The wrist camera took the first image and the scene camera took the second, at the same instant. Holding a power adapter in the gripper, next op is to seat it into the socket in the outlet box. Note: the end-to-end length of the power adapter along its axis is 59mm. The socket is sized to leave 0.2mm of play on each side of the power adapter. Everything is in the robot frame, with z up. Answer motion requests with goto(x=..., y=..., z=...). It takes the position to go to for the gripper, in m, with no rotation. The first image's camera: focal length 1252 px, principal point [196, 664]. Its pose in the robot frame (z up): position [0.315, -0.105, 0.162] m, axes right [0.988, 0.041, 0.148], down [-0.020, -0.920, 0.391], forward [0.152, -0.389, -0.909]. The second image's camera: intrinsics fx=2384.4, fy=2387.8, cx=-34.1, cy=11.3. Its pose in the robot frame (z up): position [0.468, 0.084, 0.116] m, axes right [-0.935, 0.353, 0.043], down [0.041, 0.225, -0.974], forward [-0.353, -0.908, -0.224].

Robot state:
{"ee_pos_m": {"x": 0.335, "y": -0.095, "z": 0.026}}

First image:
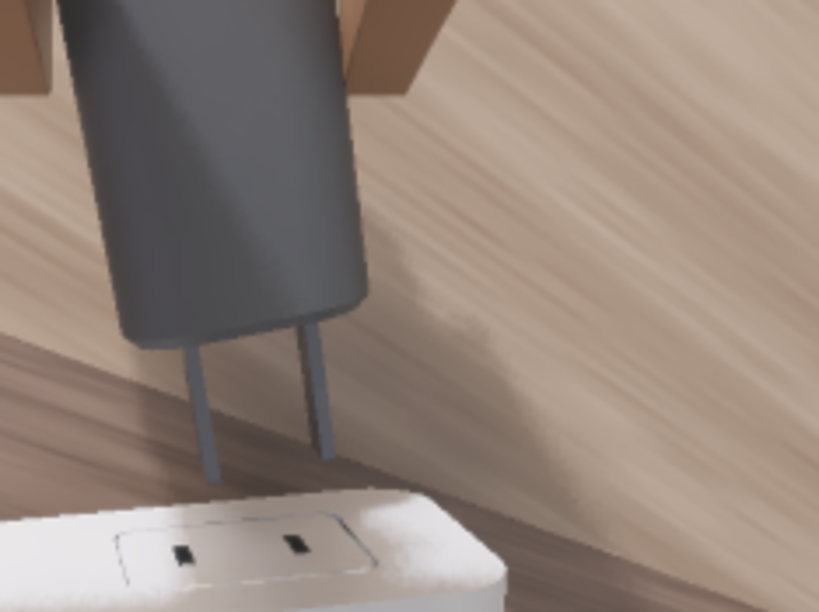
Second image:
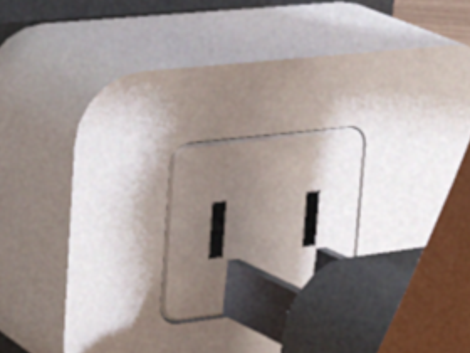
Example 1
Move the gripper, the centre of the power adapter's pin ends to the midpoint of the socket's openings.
goto(x=0.332, y=-0.104, z=0.029)

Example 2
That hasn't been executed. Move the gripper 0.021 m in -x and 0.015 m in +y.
goto(x=0.314, y=-0.080, z=0.026)
